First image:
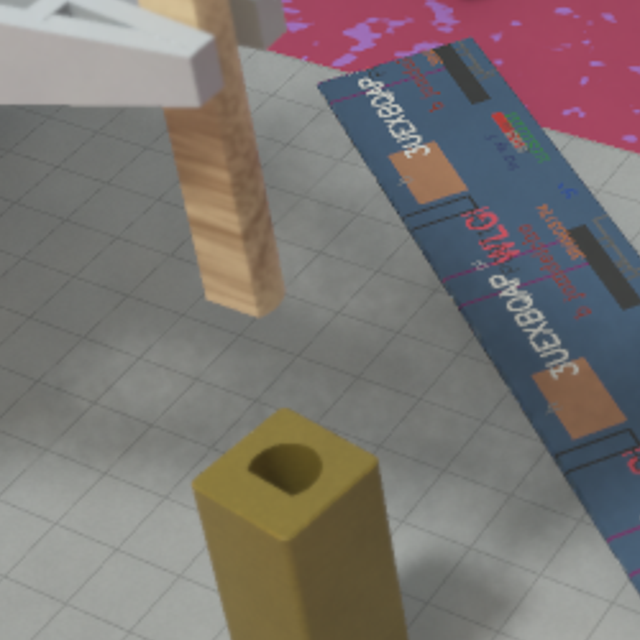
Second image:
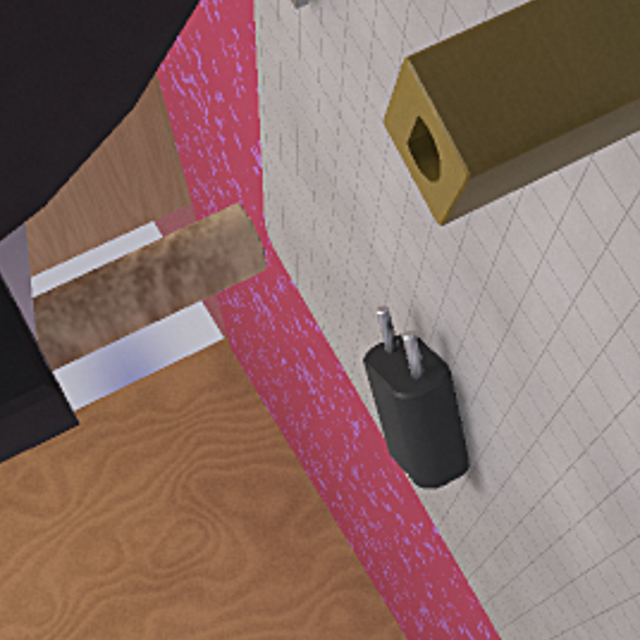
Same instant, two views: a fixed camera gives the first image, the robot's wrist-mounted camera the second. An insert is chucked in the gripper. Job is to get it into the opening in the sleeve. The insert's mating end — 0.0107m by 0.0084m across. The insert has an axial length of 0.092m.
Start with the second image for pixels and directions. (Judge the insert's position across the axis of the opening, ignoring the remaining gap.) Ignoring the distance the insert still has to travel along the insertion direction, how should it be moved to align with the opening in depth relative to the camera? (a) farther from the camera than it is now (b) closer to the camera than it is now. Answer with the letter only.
a
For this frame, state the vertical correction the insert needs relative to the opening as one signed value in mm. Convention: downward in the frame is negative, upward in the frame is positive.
+0.9 mm
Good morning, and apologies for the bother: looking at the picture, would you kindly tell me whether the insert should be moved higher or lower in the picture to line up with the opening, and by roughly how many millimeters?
Higher, by 0.9 mm
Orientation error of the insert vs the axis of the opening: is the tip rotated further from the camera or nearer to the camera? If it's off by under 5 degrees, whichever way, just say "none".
none
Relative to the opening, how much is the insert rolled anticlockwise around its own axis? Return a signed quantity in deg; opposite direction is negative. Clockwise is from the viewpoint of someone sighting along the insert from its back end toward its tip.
8.5
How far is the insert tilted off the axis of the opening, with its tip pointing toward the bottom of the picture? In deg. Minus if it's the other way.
0.0
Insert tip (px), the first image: (246,297)
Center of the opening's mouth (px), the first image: (284,470)
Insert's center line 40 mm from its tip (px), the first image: (194,51)
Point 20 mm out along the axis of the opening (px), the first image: (262,367)
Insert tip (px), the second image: (250,234)
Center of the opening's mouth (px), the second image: (422,147)
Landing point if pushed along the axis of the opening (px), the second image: (431,149)
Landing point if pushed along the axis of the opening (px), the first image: (279,455)
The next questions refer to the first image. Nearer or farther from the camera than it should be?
farther
